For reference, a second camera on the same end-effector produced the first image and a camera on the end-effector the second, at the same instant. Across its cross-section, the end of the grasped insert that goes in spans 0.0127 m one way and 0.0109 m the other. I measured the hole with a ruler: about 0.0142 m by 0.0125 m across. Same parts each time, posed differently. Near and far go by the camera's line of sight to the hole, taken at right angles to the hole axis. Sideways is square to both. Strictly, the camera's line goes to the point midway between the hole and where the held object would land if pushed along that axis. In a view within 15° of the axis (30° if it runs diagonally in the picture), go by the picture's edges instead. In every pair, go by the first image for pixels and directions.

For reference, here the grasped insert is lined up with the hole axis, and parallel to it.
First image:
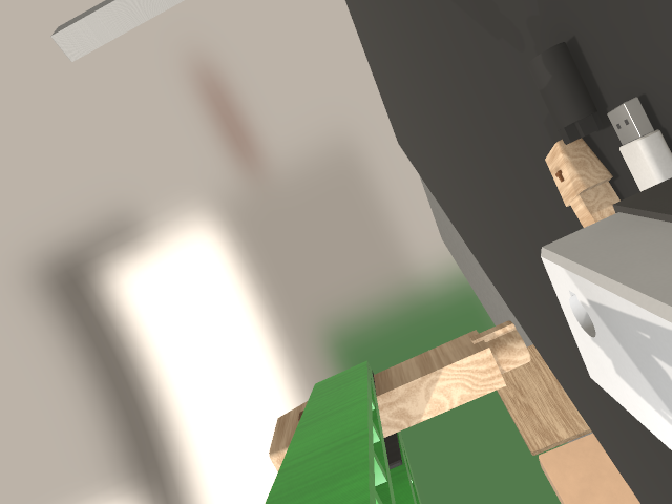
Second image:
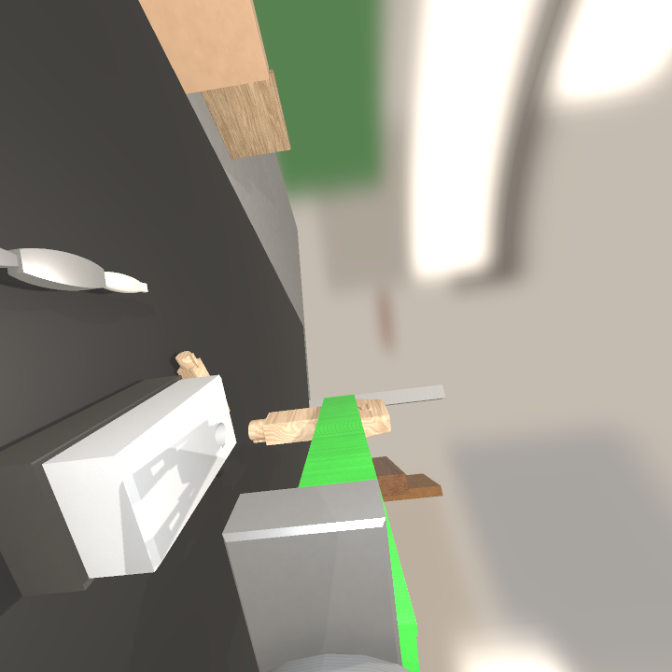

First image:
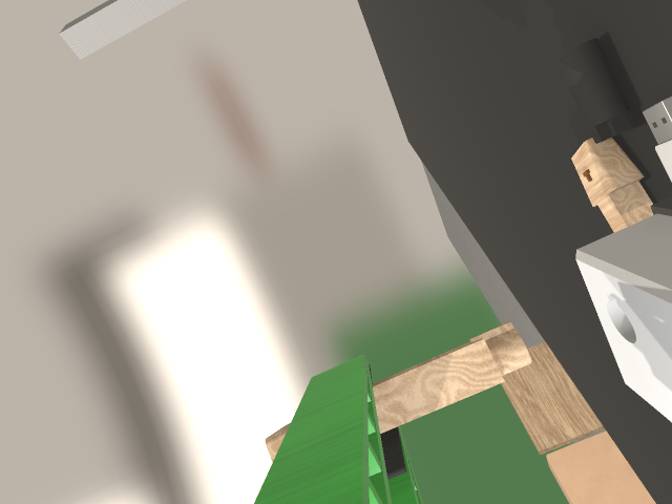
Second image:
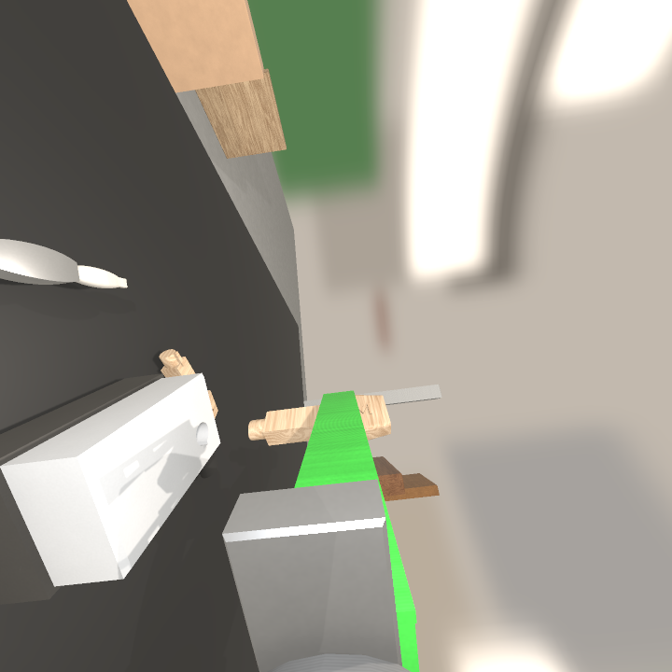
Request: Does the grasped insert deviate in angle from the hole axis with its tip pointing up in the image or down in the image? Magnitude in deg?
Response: 0 deg
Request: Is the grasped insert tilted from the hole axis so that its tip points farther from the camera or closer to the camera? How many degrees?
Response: 0 deg
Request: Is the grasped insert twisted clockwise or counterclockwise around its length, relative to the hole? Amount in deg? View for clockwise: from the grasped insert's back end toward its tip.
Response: counterclockwise, 22 deg
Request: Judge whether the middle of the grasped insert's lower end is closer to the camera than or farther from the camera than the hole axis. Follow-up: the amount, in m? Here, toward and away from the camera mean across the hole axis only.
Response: farther, 0.0011 m
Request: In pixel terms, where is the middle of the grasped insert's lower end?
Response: [522, 345]
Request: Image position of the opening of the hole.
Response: [620, 322]

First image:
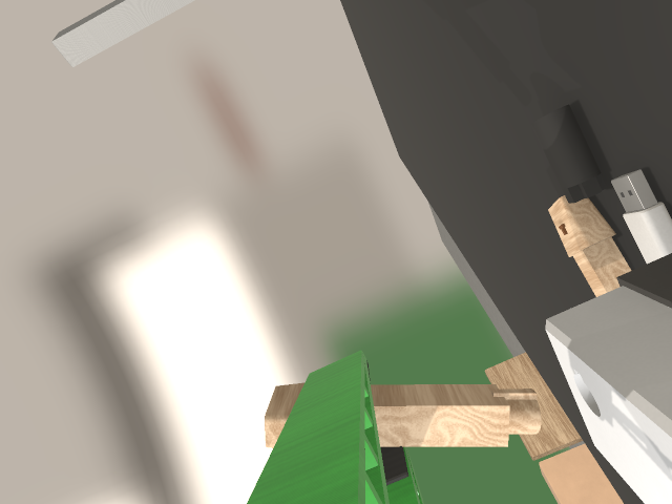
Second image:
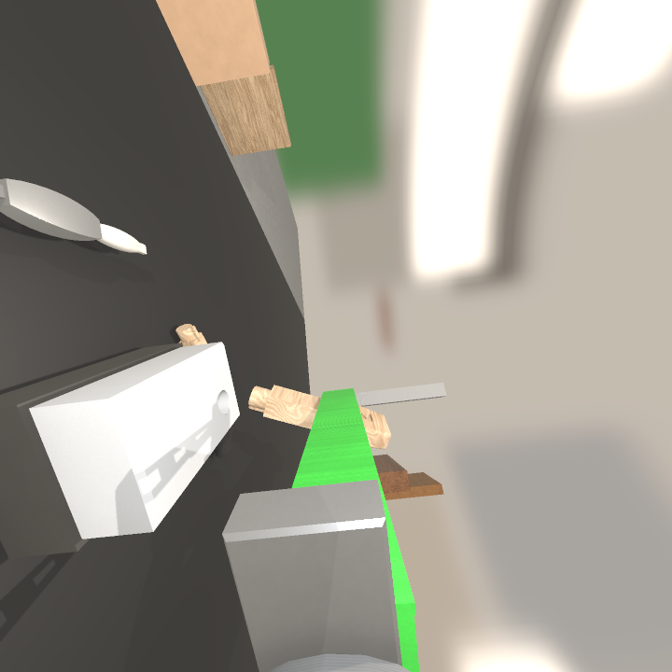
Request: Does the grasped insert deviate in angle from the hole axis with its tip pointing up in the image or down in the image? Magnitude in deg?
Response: down, 21 deg
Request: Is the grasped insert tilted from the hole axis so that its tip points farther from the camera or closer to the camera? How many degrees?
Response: farther, 14 deg
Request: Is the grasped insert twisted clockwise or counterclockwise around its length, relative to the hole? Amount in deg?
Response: counterclockwise, 2 deg
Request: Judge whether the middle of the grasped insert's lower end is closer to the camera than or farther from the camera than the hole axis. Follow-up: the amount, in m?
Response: farther, 0.0021 m
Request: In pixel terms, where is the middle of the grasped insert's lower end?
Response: [534, 414]
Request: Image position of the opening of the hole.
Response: [586, 395]

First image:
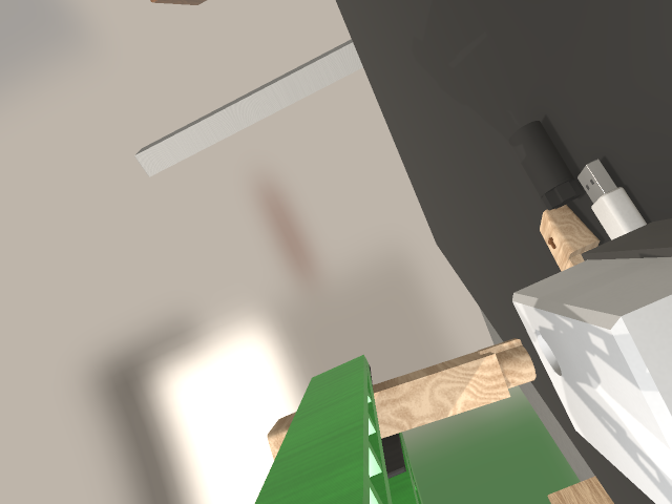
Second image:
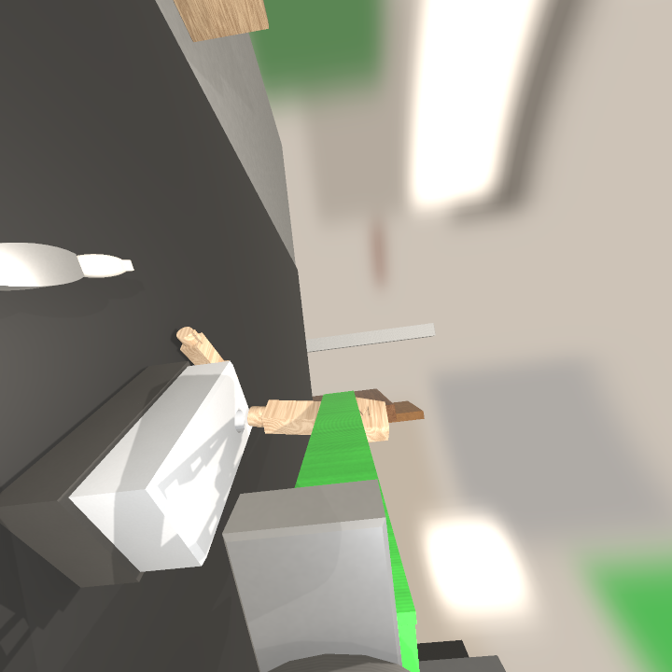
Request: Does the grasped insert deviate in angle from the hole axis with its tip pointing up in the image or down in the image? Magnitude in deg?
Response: down, 5 deg
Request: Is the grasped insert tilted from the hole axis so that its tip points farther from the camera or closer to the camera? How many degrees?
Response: farther, 6 deg
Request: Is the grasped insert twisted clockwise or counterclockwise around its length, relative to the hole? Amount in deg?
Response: counterclockwise, 2 deg
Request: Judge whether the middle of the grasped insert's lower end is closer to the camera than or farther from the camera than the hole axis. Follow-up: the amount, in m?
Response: farther, 0.0029 m
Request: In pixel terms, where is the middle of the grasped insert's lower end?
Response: [527, 361]
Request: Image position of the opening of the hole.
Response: [549, 355]
